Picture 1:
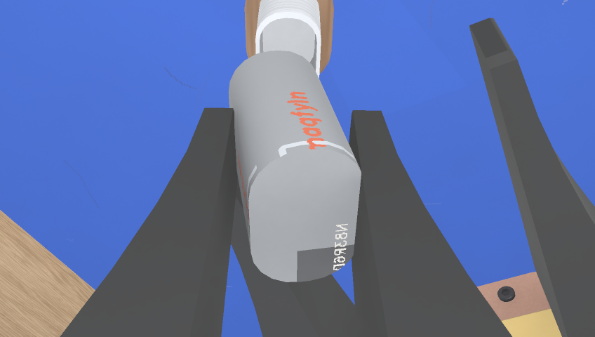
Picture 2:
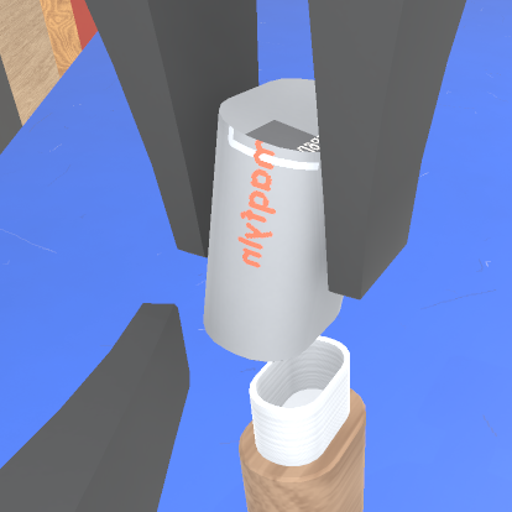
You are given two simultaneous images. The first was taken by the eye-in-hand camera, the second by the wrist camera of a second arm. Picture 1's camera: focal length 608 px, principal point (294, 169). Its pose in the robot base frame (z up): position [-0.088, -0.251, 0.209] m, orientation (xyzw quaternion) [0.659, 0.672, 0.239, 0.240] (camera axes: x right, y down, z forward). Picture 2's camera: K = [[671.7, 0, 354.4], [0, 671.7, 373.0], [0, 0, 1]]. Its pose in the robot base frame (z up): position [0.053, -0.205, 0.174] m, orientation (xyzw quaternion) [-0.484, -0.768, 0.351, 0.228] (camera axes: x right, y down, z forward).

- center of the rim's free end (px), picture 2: (301, 371)
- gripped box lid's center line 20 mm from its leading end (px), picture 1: (292, 171)
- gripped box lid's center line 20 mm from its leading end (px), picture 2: (292, 201)
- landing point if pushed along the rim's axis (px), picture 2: (280, 378)
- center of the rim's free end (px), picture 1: (288, 60)
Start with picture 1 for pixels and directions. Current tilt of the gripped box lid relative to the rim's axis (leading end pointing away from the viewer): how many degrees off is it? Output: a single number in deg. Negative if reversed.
4
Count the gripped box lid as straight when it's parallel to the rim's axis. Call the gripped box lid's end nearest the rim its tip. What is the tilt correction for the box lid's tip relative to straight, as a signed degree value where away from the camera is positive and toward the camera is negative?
-4°
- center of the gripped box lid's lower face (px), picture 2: (274, 313)
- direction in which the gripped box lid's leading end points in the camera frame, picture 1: [-0.18, -0.57, 0.80]
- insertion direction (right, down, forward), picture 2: [-0.01, 0.76, 0.65]
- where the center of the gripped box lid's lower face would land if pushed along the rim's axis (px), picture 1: (276, 74)
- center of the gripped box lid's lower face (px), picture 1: (274, 111)
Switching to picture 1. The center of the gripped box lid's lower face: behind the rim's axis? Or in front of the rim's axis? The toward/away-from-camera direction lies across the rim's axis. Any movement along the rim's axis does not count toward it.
behind
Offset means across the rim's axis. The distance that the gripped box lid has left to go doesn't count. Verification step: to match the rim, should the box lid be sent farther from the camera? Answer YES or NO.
NO
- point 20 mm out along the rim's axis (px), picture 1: (286, 115)
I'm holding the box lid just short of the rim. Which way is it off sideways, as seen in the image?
Left.
